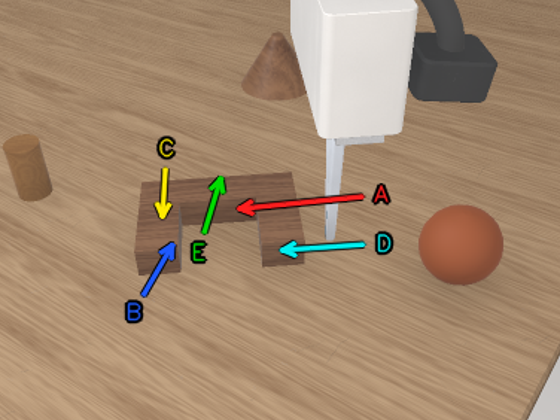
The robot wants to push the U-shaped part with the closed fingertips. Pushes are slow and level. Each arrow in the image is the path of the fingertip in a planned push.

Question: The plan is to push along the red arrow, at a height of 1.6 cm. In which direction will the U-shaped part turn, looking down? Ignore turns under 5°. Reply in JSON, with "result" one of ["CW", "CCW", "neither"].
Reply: {"result": "neither"}
